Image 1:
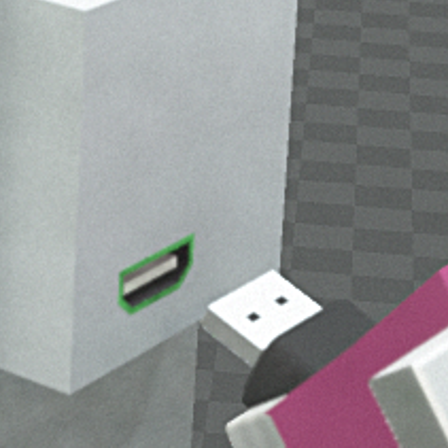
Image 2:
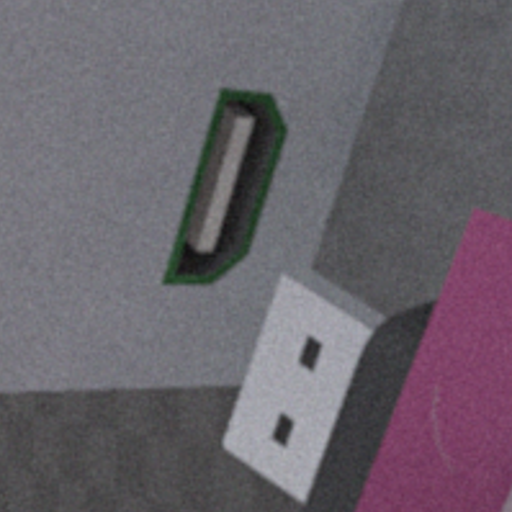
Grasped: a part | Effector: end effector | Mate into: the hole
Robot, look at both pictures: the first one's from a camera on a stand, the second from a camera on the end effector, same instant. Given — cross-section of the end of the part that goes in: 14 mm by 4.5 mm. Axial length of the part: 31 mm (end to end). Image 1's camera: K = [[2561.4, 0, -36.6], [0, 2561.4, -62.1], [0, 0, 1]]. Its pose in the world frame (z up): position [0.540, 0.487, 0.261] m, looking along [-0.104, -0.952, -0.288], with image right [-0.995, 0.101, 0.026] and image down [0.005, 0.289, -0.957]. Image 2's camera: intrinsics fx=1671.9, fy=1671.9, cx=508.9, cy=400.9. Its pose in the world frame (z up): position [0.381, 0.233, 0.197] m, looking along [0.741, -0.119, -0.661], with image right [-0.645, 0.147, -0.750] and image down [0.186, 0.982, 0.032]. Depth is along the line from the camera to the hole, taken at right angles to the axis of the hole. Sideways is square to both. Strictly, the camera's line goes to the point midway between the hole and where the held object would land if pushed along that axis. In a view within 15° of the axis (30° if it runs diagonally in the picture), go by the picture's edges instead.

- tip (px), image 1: [232, 301]
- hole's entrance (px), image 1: [156, 276]
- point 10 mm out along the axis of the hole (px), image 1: [224, 299]
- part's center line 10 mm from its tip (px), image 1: [298, 352]
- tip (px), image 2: [269, 353]
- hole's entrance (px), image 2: [229, 191]
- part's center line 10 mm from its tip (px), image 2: [380, 428]
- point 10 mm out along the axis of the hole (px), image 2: [294, 259]
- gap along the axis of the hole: 14.4 mm
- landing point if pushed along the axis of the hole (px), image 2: [177, 249]
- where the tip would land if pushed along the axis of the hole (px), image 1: [133, 268]
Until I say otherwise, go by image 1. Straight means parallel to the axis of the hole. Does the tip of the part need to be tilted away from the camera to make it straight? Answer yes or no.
yes
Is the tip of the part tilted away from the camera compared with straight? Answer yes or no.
no
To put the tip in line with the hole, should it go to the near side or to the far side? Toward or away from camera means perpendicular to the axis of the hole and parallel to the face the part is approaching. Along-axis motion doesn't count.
far side
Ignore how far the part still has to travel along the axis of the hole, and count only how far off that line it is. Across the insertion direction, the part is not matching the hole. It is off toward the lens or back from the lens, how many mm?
Toward the lens, 5.8 mm.
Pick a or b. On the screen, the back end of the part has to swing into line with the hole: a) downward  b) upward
b
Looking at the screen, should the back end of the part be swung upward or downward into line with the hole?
upward
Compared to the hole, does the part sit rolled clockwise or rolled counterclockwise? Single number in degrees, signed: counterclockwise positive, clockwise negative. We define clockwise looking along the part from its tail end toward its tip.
-0.5
